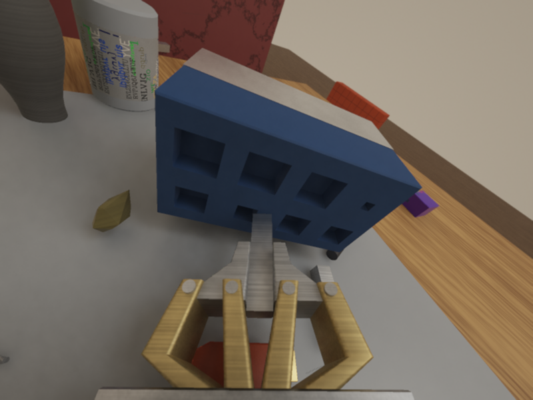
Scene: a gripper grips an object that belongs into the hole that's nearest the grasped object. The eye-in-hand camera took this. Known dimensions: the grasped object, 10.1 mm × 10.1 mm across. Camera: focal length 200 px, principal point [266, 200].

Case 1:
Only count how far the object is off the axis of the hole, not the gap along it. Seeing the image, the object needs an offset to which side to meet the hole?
The left
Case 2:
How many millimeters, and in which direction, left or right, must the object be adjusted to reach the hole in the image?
10 mm, left
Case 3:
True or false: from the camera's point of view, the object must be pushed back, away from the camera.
False
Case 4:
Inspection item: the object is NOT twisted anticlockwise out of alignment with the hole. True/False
False
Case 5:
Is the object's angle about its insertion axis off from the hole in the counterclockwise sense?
Yes.
